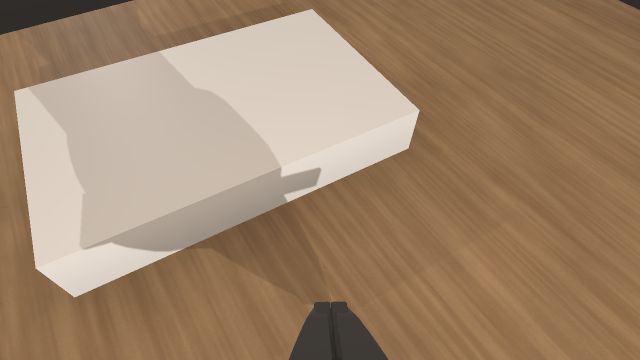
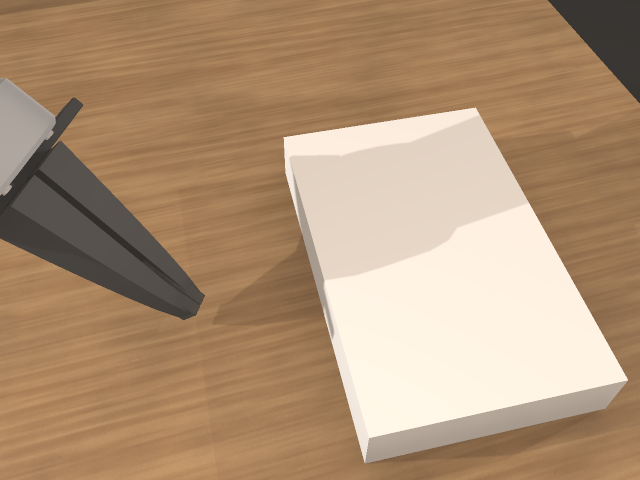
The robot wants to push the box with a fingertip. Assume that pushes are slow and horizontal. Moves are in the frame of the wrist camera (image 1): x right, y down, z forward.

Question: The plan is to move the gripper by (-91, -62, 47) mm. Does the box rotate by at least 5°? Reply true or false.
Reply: true
